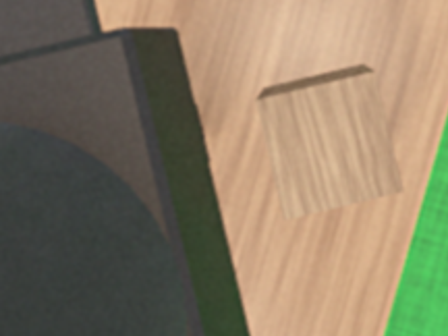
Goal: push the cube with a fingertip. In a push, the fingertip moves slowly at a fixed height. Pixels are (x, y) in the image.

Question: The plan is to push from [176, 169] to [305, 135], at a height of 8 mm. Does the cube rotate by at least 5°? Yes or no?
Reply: No
